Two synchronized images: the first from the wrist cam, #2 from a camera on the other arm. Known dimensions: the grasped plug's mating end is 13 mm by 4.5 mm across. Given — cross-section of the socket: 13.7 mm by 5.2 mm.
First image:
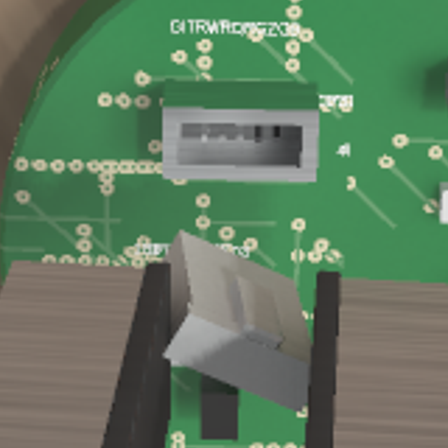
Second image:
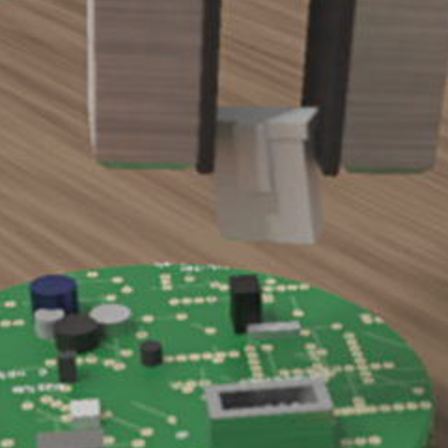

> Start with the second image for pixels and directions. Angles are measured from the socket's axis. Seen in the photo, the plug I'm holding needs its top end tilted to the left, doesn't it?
No
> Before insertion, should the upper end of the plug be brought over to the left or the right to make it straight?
right
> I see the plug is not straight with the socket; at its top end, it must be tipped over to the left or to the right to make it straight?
It must be tipped to the right.
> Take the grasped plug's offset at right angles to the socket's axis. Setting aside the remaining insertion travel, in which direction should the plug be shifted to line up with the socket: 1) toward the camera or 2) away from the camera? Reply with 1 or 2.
1
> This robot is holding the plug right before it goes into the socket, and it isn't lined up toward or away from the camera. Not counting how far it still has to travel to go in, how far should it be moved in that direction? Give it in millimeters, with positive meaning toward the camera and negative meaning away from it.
+2.6 mm
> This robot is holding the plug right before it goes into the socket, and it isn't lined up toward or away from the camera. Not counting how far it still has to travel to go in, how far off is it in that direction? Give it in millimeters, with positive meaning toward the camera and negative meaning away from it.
-2.6 mm
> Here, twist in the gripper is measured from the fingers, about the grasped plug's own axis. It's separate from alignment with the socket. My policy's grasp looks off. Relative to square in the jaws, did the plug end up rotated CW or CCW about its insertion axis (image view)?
CW
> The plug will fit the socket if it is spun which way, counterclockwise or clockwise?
counterclockwise
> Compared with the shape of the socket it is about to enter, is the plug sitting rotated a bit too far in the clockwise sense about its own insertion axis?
Yes
